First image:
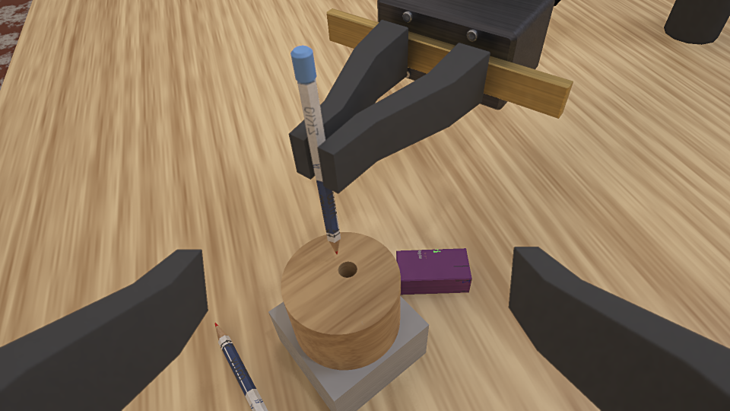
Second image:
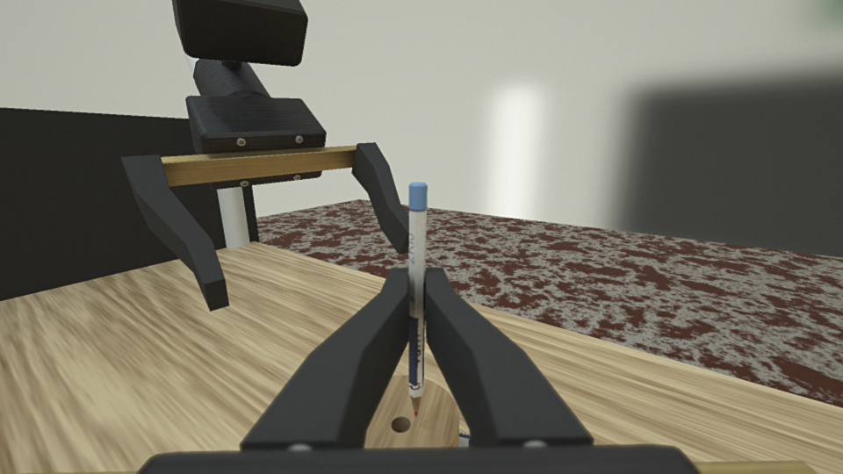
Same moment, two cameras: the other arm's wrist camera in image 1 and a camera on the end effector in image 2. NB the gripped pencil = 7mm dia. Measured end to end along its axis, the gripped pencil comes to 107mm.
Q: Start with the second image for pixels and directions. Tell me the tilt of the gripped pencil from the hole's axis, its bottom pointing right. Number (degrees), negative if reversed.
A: -1

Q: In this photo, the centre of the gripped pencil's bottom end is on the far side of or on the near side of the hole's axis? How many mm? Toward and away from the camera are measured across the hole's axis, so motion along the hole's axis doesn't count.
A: near side, 1.6 mm
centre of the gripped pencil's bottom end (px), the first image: (336, 253)
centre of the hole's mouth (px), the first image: (347, 269)
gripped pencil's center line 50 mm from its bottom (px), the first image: (324, 180)
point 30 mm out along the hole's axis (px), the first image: (342, 230)
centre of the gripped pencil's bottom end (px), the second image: (415, 416)
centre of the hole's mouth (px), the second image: (400, 424)
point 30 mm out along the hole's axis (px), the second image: (399, 369)
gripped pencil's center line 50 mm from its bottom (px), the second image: (416, 319)
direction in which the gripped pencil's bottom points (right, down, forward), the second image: [-0.01, 0.96, 0.26]
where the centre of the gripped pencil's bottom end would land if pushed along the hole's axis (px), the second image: (416, 426)
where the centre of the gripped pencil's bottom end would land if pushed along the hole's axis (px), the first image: (338, 260)

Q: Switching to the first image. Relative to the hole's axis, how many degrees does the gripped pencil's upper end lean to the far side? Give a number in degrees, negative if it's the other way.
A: 0

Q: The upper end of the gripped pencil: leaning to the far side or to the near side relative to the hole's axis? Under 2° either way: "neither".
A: neither
